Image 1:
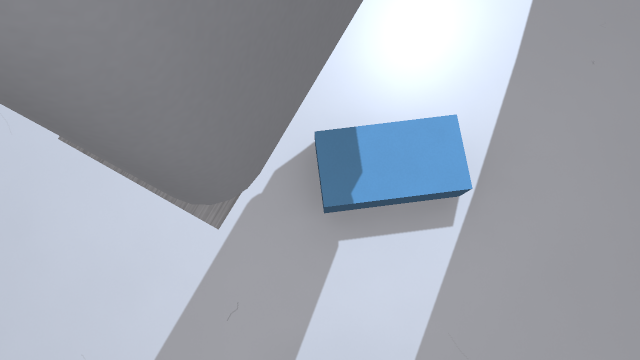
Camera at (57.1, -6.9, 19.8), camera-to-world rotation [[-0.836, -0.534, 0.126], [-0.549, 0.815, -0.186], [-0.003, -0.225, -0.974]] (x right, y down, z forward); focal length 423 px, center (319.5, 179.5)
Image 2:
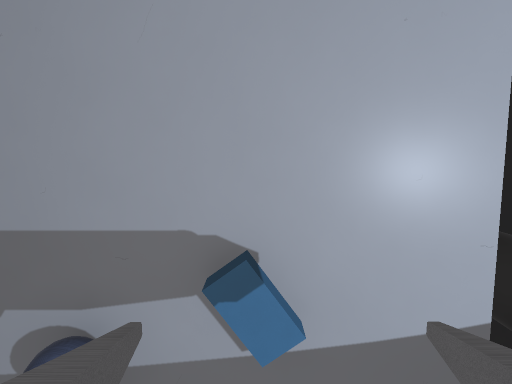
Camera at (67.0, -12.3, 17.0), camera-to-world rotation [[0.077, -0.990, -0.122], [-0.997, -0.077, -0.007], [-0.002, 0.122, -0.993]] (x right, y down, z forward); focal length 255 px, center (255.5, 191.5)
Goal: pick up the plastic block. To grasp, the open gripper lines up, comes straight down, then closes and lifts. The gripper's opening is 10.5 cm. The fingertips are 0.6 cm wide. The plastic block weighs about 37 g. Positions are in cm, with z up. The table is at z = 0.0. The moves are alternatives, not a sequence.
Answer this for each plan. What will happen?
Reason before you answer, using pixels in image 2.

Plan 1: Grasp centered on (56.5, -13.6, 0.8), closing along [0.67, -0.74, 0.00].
Open fingertips: (204, 360) and (326, 272)
Their height above the table: 0.8 cm
Way in: clear.
The fingers overlap it by 1.0 cm from their tips.
Width at the pads: 3.4 cm
Once gripped, the pads press on it head-on.
Weight: about 37 g
Center of mass: (254, 307), 1.0 cm horizontally from the middle of where it's gripped
The pads can hold that.
Answer: It's held firmly, and lifts cleanly.

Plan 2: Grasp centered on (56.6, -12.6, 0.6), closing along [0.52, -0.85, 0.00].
Open fingertips: (181, 345) and (317, 280)
Their height above the table: 0.6 cm
Way in: clear.
The fingers overlap it by 1.2 cm from their tips.
Width at the pads: 3.5 cm
Once gripped, the pads press on it about 5° from head-on.
Weight: about 37 g
Center of mass: (254, 307), 0.4 cm horizontally from the middle of where it's gripped
The pads can hold that.
Answer: It's held firmly, and lifts cleanly.

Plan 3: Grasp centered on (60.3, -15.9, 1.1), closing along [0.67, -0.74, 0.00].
Open fingertips: (240, 315) and (371, 220)
Their height above the table: 1.1 cm
Way in: a finger hits the plastic block at (242, 323).
Answer: A finger hits the plastic block on the way in.

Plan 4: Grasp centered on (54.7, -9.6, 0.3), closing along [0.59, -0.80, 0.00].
Open fingertips: (143, 368) and (268, 295)
Their height above the table: 0.3 cm
Way in: a finger hits the plastic block at (267, 303).
Answer: A finger hits the plastic block on the way in.

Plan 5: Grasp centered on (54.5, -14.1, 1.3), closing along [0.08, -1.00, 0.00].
Open fingertips: (190, 350) and (347, 350)
Their height above the table: 1.3 cm
Way in: clear.
The fingers overlap it by 0.5 cm from their tips.
They meet a corner or a slope.
That's too steep for friction to hold.
Answer: It slips out as the fingers close.

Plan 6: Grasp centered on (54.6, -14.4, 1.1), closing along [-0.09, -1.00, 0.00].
Open fingertips: (196, 335) and (349, 359)
Their height above the table: 1.1 cm
Way in: clear.
The fingers overlap it by 0.7 cm from their tips.
They meet a corner or a slope.
That's too steep for friction to hold.
Answer: It slips out as the fingers close.

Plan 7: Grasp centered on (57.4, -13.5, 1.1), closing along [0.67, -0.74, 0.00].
Open fingertips: (201, 351) and (327, 260)
Their height above the table: 1.1 cm
Way in: clear.
The fingers overlap it by 0.7 cm from their tips.
Width at the pads: 3.4 cm
Once gripped, the pads press on it head-on.
Weight: about 37 g
Center of mass: (254, 307), 0.3 cm horizontally from the middle of where it's gripped
The pads can hold that.
Answer: It's held firmly, and lifts cleanly.

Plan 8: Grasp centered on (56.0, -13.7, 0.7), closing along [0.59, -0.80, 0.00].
Open fingertips: (201, 360) and (331, 285)
Their height above the table: 0.7 cm
Way in: clear.
The fingers overlap it by 1.1 cm from their tips.
Width at the pads: 3.4 cm
Once gripped, the pads press on it head-on.
Weight: about 37 g
Center of mass: (254, 307), 1.5 cm horizontally from the middle of where it's gripped
The pads can hold that.
Answer: It's held firmly, and lifts cleanly.
